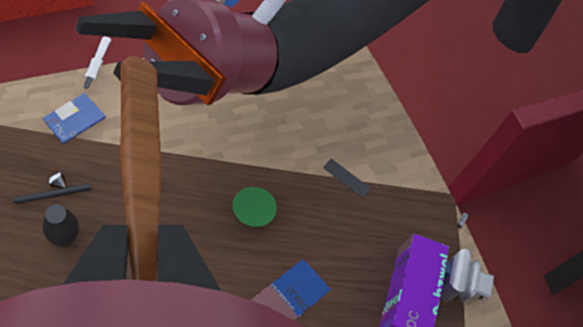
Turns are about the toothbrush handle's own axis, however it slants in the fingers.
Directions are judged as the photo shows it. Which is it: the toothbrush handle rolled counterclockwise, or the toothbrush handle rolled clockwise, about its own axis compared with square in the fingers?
Clockwise
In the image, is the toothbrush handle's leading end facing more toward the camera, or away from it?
Away
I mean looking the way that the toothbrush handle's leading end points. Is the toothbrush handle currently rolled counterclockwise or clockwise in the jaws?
Clockwise
